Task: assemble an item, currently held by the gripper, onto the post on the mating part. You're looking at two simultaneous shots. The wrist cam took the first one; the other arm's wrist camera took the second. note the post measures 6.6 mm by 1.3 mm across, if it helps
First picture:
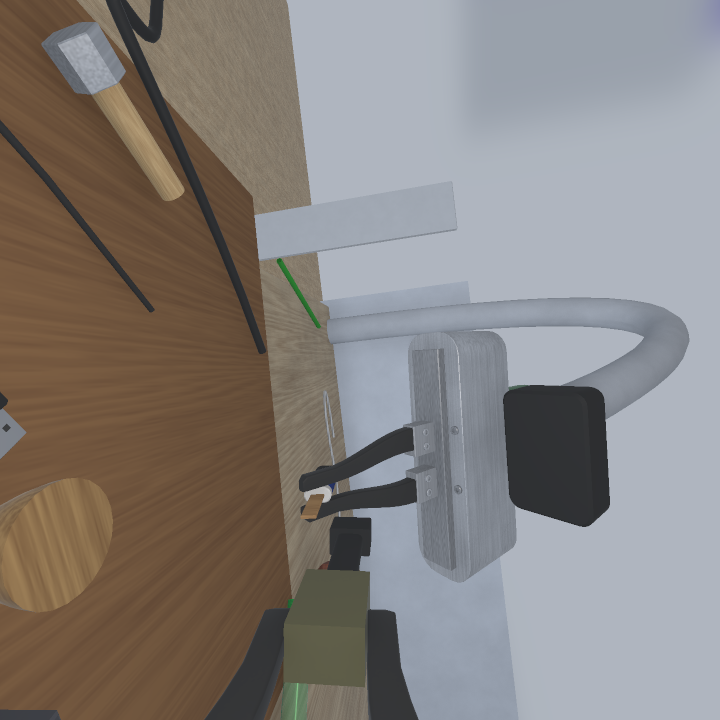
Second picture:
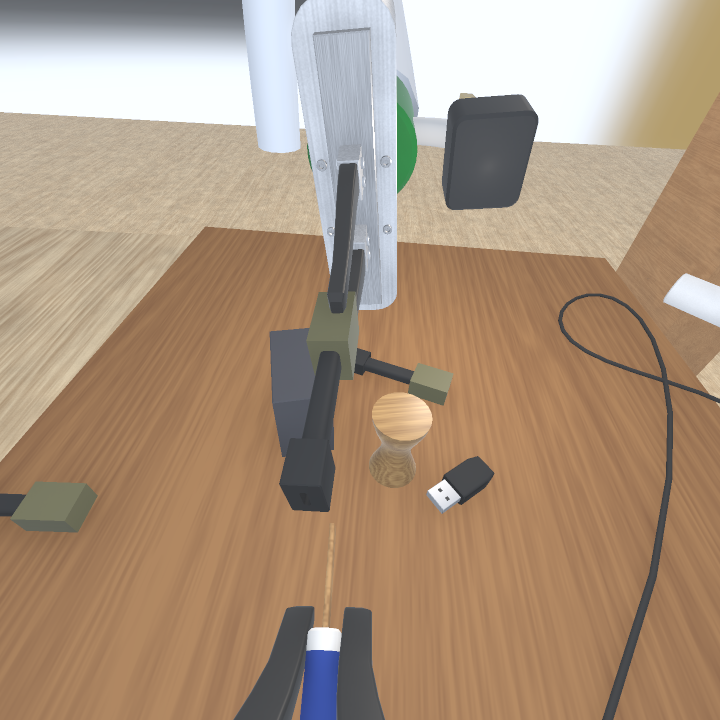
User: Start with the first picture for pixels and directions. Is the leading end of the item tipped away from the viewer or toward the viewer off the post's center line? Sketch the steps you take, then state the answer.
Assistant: Leading end at (352, 529)
50 mm back along its center line: (335, 605)
If it were straight, that would be at (340, 616)
The difference has a component of 9.1 px toward the viewer
At about 3.68 px/mm, that's 9.1 / 3.68 = 2.5 mm
Its rear end leans asin(2.5 / 50) = 3° that way, so its leading end points away from the viewer
So: Away

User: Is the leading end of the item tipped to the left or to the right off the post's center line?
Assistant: Right
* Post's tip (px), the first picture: (308, 517)
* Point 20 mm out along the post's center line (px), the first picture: (297, 542)
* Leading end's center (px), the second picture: (305, 499)
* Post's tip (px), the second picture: (332, 527)
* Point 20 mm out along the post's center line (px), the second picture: (337, 458)
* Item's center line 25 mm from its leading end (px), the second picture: (321, 411)
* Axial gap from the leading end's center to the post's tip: 0.6 mm
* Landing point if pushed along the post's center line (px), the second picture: (305, 501)
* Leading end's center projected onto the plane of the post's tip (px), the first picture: (352, 528)

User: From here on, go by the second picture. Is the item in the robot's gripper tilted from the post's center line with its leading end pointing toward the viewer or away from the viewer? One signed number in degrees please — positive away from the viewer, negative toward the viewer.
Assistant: -1
